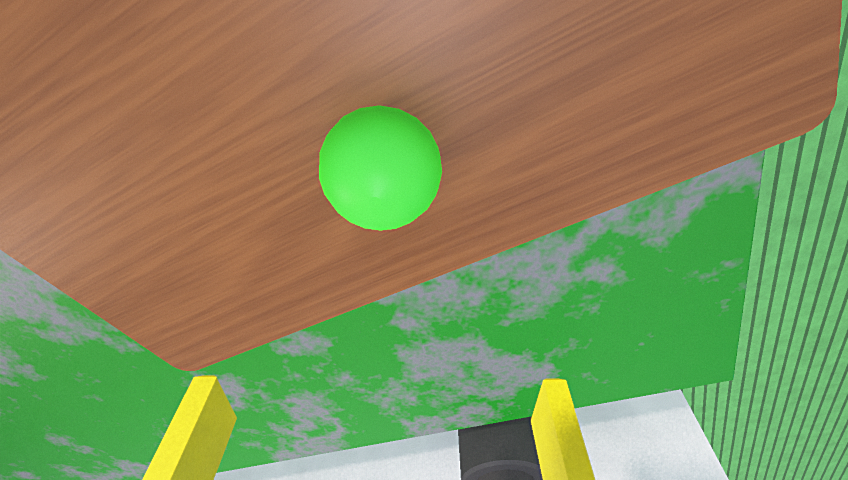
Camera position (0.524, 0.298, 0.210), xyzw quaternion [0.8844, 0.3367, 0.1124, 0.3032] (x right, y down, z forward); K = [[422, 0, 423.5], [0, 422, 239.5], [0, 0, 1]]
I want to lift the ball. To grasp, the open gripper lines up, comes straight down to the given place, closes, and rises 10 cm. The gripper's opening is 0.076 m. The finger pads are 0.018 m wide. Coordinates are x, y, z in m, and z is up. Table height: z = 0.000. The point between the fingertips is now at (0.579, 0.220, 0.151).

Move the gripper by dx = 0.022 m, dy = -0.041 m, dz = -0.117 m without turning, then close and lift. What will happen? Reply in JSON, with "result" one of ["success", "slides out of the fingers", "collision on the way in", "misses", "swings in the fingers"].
{"result": "misses"}

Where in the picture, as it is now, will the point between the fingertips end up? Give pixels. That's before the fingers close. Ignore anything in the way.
(385, 245)
